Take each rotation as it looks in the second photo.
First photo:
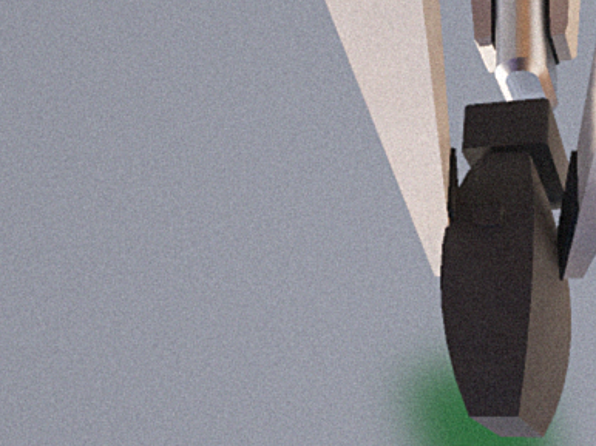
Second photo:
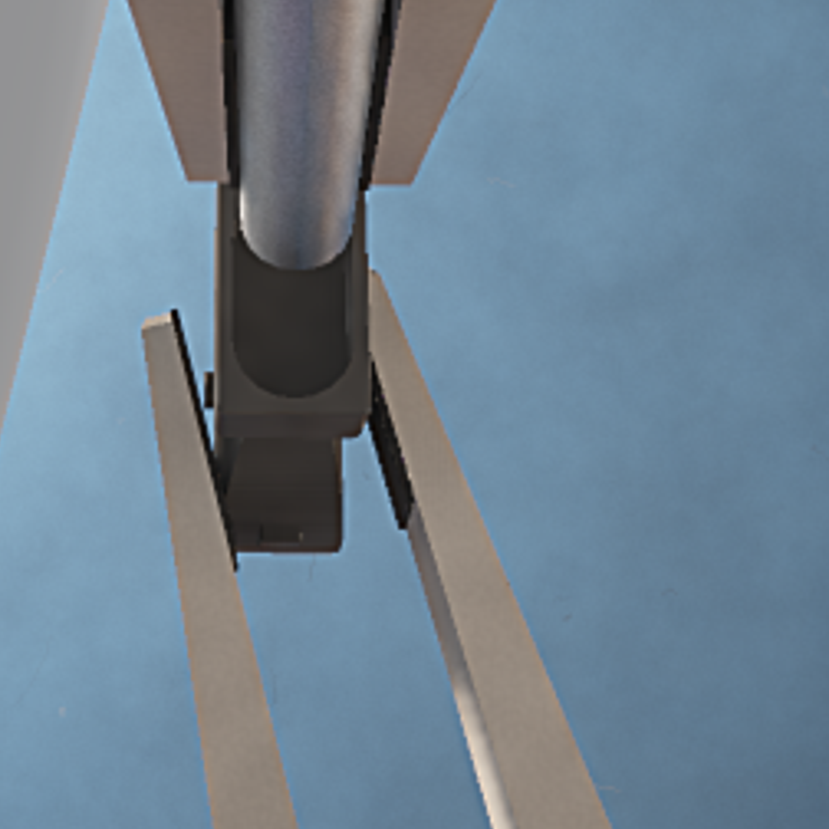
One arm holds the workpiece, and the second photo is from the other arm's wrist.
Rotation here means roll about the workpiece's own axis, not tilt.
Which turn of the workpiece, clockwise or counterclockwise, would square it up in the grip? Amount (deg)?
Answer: 14 degrees counterclockwise
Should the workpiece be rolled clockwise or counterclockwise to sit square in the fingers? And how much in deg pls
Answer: 14 degrees counterclockwise
